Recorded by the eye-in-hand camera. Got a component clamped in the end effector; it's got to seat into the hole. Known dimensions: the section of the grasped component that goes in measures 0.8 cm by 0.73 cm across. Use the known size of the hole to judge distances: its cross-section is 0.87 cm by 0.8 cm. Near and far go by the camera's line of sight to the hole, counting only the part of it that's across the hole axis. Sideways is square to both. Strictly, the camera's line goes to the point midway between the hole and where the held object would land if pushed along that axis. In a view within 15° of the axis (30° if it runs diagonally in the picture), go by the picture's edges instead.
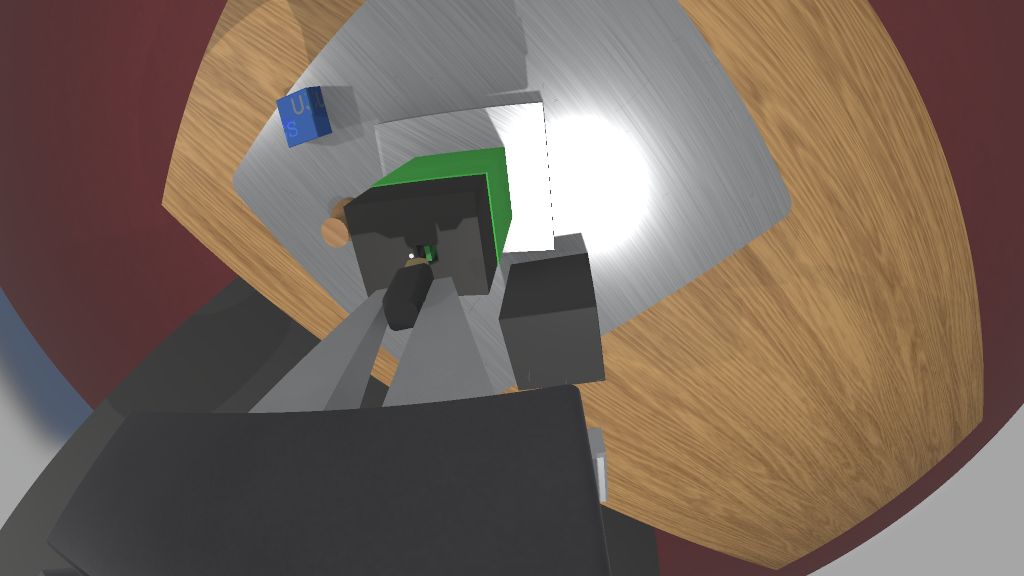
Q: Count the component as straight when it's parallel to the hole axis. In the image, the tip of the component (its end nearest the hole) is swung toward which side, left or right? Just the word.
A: left
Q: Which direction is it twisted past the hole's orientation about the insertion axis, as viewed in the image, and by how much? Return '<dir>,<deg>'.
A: counterclockwise,5.5
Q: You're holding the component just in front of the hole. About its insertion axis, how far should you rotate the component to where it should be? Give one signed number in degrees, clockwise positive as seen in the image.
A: +5.5°
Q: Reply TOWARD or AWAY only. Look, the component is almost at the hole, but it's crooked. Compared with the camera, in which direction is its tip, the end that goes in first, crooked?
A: AWAY
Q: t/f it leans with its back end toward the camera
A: true
